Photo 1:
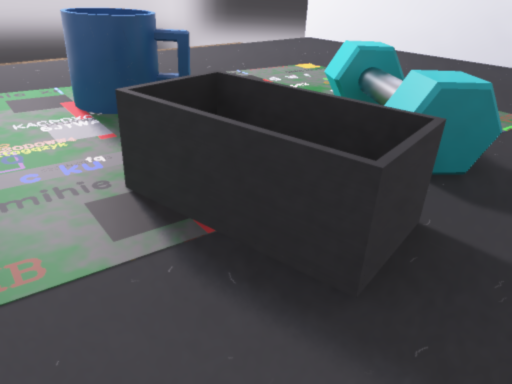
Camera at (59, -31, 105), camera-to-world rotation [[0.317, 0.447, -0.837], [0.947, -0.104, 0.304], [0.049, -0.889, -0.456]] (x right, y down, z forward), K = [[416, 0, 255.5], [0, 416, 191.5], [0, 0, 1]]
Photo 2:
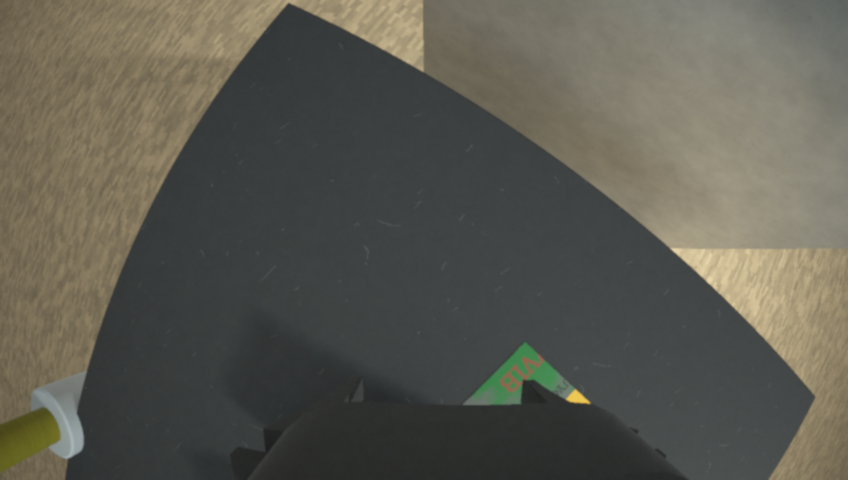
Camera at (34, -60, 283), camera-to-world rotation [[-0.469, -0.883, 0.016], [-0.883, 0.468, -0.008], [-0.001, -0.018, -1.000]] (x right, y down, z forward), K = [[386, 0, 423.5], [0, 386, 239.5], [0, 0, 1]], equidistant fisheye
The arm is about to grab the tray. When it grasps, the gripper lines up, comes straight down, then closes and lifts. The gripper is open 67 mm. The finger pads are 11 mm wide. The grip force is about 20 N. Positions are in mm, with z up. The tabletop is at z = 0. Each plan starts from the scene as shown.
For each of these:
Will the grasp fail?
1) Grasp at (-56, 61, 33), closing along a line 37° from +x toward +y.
No
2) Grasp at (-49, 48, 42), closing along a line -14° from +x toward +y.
No
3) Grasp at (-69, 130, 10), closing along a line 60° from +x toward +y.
Yes
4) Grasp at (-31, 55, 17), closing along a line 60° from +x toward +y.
Yes
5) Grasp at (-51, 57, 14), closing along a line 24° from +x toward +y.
No
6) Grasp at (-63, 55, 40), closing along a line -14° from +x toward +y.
No
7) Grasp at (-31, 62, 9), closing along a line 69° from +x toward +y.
Yes
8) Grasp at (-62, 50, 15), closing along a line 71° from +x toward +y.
Yes
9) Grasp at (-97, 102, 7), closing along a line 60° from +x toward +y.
No
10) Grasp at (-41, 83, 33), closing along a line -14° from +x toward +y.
Yes
